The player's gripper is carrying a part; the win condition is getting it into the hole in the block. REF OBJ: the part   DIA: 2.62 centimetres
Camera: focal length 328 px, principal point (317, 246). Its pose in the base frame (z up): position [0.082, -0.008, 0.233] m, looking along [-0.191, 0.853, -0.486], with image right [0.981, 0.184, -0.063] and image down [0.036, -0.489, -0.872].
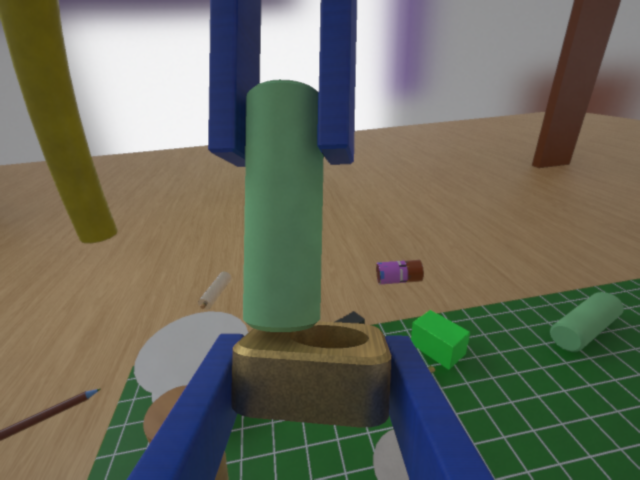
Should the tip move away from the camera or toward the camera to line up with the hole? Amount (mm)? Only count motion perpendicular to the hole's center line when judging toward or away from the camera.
Toward, 3 mm

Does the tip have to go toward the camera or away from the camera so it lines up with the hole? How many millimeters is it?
Toward, 3 mm

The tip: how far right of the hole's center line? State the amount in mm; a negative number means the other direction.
-16

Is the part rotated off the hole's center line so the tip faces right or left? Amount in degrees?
Right, 0.7°

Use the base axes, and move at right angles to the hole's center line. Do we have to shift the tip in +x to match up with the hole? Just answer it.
Yes

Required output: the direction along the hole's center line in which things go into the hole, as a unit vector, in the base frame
[0.00, -0.48, -0.88]

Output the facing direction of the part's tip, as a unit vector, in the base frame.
[0.01, -0.48, -0.88]

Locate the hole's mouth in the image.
(328, 335)

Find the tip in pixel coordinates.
(282, 323)

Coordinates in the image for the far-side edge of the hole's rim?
(326, 325)

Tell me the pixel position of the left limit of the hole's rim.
(289, 334)

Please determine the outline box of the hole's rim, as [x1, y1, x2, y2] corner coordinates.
[289, 325, 368, 348]

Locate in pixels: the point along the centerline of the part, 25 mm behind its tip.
(283, 249)

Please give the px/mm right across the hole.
3.0

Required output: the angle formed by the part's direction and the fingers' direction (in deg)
0.0°

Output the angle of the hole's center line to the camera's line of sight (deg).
73.8°

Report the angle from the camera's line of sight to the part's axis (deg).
75.8°

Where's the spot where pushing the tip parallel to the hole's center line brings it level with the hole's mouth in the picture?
(281, 331)

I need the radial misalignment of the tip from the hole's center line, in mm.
16 mm
